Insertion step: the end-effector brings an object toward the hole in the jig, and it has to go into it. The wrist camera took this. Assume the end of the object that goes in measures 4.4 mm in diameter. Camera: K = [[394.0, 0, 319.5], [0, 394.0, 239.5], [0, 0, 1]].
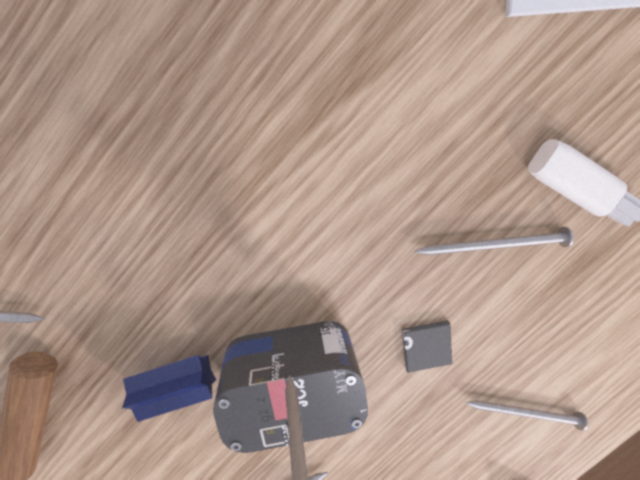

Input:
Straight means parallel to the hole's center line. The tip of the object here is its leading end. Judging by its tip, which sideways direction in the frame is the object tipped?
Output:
Left

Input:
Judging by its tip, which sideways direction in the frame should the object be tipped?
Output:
Right

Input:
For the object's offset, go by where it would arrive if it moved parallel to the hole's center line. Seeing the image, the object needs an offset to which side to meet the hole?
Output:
The right

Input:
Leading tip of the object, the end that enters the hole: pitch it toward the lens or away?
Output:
Away

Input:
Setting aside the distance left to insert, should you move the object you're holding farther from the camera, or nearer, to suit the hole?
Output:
Farther

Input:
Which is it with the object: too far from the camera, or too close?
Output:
Too close to the camera, 29.9 mm.
